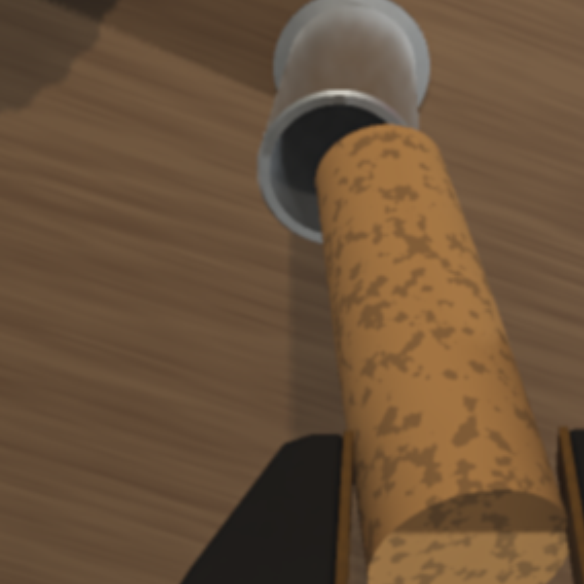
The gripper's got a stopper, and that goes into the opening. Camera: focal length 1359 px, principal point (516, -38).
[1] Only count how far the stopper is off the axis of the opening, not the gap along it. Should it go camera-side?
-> No.
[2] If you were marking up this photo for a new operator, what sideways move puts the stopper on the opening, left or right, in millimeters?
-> Left, 4.2 mm
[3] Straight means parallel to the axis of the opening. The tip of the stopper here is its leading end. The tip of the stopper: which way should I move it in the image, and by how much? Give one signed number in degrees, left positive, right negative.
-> -11°
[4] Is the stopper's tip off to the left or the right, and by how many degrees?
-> The left, 11°
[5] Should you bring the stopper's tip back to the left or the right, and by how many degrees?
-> The right, 11°
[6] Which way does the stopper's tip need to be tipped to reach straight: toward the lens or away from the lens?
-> Away from the lens, by 21°.
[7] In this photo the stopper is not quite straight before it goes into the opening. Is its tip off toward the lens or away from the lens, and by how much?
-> Toward the lens, 21°
